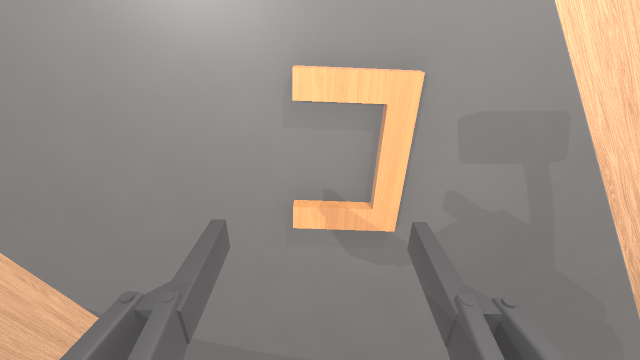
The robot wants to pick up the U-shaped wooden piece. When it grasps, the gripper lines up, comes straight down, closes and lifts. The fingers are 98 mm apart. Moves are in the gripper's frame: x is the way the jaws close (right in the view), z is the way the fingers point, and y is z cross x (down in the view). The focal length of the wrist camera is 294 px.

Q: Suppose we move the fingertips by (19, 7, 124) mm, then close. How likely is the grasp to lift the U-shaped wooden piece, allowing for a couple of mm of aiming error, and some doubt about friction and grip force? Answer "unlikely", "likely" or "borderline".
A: unlikely
